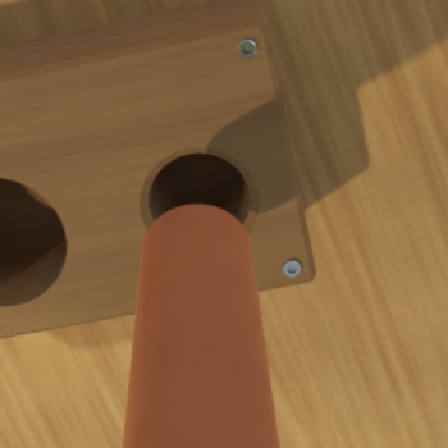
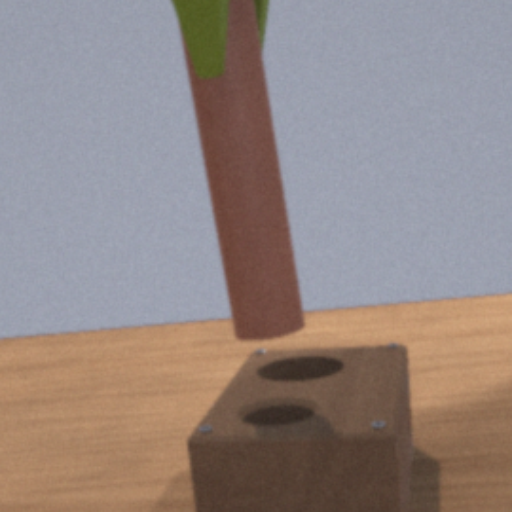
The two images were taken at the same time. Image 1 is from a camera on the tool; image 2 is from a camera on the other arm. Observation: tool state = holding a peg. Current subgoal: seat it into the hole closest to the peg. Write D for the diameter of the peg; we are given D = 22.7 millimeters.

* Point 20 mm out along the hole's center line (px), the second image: (272, 352)
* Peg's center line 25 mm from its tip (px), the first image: (198, 321)
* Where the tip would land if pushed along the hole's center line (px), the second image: (277, 411)
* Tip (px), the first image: (196, 254)
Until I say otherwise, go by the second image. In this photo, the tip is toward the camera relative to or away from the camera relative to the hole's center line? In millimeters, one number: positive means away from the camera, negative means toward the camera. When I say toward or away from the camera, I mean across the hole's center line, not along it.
+0.1
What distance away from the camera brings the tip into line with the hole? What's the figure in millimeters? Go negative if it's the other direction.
-0.1
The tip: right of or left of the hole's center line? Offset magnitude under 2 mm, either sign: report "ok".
ok
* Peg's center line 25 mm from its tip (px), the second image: (257, 253)
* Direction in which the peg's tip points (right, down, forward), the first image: [0.01, -0.36, 0.93]
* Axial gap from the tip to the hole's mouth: 27.3 mm
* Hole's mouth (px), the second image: (278, 411)
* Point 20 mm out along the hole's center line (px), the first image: (197, 239)
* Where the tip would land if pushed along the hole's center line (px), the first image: (199, 204)
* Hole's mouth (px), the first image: (199, 204)
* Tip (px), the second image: (270, 330)
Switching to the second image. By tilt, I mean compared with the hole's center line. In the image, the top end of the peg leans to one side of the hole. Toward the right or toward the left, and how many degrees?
Toward the left, 4°
